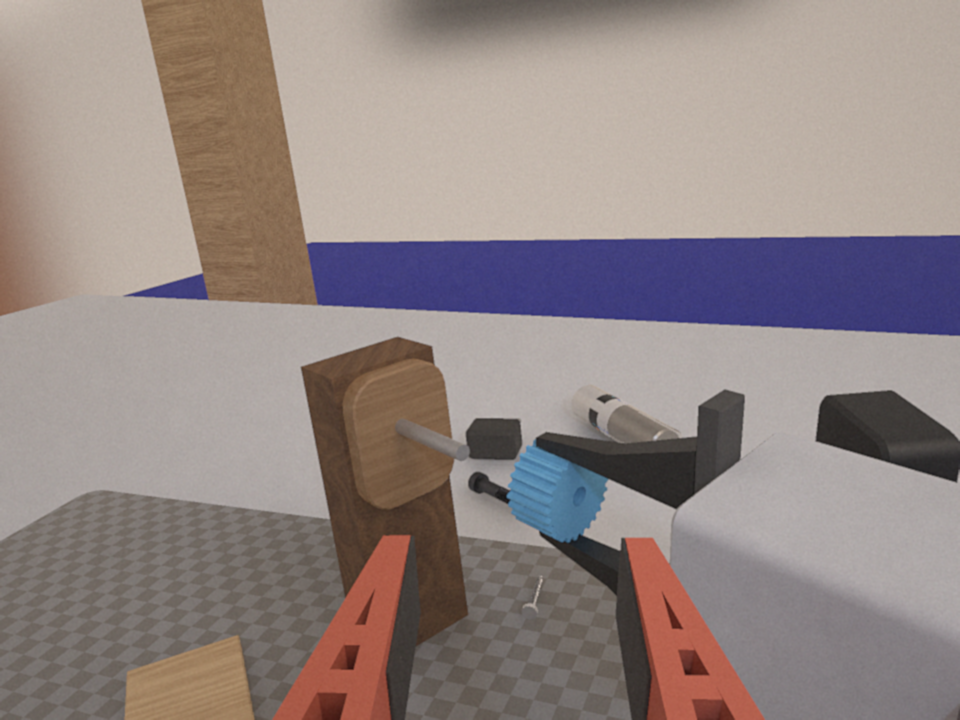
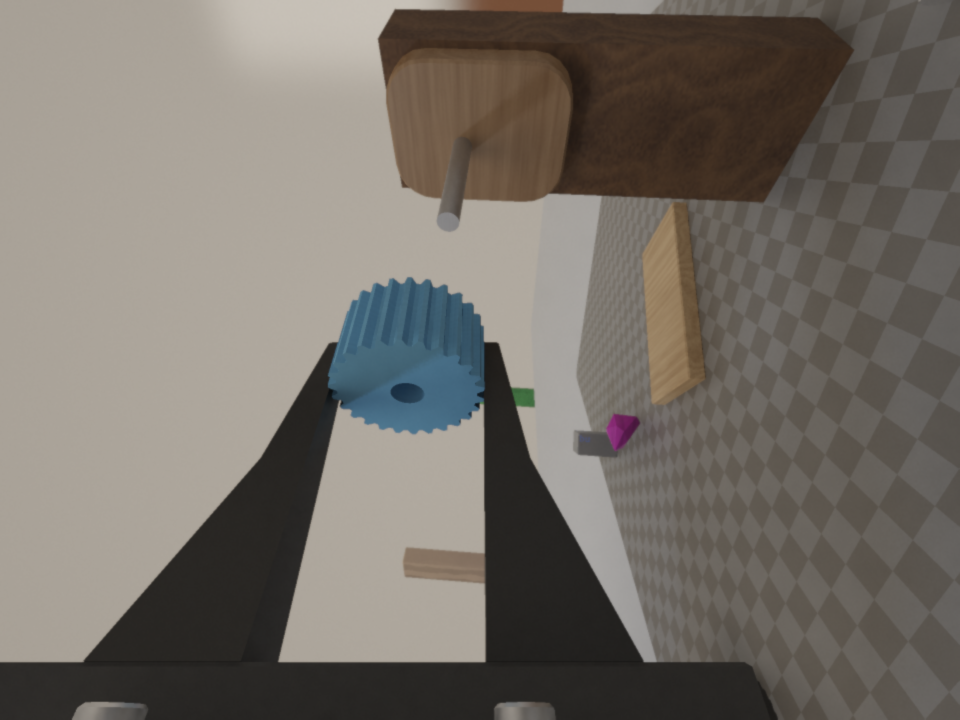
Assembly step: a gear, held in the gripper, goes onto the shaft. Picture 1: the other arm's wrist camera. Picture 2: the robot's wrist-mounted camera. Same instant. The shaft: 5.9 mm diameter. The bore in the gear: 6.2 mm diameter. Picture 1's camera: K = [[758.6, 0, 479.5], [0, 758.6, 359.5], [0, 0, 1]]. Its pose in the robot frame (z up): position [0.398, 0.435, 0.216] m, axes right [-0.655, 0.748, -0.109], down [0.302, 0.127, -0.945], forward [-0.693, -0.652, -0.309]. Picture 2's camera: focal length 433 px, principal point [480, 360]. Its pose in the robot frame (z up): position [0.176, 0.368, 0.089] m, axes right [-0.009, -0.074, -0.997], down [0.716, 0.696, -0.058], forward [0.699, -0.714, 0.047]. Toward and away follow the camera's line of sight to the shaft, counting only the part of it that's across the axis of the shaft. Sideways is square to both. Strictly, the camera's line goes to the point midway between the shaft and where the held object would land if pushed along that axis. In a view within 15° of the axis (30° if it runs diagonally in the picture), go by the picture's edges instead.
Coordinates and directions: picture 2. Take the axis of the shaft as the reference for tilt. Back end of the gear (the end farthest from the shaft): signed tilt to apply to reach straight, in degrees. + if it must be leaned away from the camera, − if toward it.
6°

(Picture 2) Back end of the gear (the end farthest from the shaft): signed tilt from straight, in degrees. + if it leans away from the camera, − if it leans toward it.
-6°

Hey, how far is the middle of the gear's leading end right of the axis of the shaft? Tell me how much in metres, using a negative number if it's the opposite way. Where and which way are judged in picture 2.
-0.0022

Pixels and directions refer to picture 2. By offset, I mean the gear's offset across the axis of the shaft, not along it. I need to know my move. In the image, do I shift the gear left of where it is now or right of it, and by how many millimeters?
Right of it, 2.2 mm

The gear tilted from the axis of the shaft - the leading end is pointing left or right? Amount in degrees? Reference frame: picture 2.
3° left

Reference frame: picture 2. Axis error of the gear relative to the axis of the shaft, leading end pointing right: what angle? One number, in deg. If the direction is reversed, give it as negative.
-3

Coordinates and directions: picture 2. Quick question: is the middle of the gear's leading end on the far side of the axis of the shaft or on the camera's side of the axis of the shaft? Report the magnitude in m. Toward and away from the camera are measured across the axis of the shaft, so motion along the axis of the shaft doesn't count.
0.0001 m to the camera's side

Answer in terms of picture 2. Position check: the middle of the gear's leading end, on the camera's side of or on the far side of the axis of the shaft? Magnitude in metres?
0.0001 m to the camera's side

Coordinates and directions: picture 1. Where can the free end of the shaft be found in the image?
[462, 452]

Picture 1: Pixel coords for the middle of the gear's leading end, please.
[538, 478]

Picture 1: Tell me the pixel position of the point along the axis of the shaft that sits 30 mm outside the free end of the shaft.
[520, 478]

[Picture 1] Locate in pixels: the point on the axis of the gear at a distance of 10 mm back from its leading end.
[563, 489]

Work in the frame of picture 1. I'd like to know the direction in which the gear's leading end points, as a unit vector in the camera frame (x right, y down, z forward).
[-0.70, -0.22, 0.68]

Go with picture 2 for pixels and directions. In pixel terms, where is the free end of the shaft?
[447, 222]

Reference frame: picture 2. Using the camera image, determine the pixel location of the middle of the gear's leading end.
[415, 331]

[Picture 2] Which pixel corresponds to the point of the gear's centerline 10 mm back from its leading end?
[410, 368]

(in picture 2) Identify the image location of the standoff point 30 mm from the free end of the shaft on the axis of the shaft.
[431, 307]

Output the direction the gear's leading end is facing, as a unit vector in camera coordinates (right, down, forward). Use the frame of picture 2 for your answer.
[0.00, -0.75, 0.66]

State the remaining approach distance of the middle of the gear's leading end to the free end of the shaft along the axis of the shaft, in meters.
0.0378 m

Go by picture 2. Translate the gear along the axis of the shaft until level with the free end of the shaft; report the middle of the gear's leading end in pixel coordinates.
[439, 219]

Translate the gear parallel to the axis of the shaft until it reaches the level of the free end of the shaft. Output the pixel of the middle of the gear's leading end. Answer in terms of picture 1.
[463, 446]

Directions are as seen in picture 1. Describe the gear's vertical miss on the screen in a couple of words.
Too far up
